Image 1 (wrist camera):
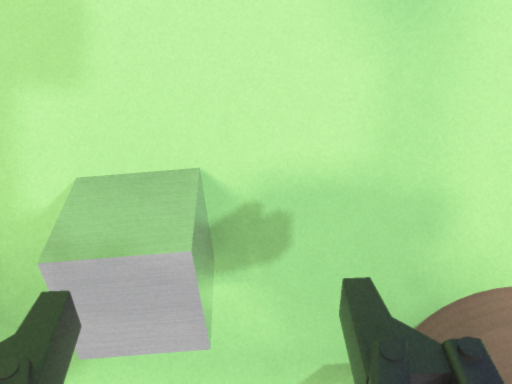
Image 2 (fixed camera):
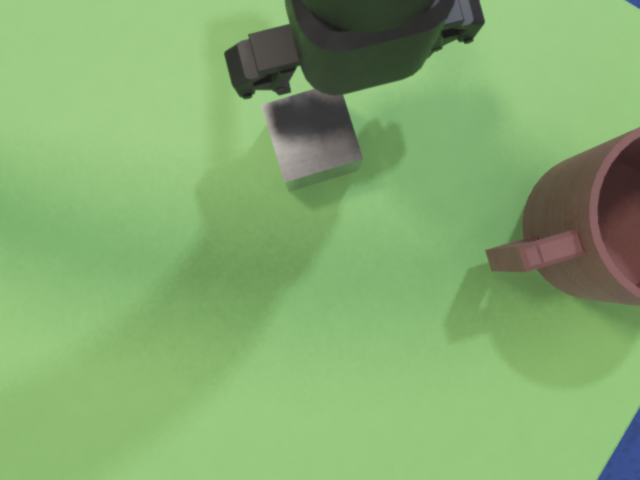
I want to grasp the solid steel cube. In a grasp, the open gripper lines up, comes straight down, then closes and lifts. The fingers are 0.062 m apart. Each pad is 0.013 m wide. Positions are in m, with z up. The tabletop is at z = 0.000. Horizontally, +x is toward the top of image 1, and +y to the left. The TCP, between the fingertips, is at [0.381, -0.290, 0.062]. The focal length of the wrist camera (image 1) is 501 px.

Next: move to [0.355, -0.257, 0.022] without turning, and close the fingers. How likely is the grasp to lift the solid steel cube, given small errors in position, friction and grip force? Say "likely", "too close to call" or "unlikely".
too close to call

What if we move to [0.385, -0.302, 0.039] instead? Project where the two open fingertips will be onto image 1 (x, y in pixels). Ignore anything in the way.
[136, 232] and [367, 222]

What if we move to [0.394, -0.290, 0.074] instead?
[45, 313] and [358, 299]
